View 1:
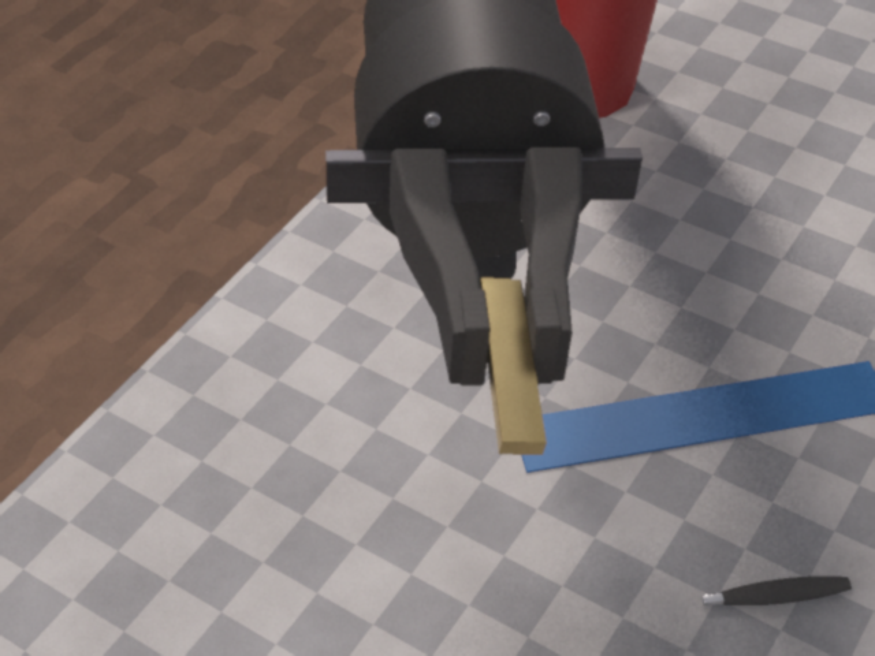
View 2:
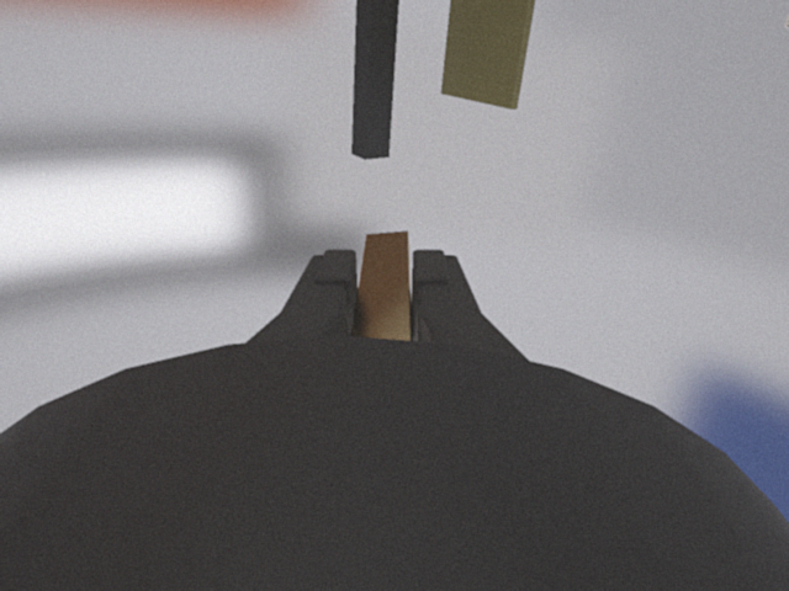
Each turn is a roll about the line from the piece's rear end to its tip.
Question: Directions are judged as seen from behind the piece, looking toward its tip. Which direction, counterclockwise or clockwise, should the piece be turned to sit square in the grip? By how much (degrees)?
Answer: clockwise, 5°
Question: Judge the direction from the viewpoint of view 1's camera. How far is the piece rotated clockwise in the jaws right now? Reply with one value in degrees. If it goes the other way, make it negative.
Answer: +5
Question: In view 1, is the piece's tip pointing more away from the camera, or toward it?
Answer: toward
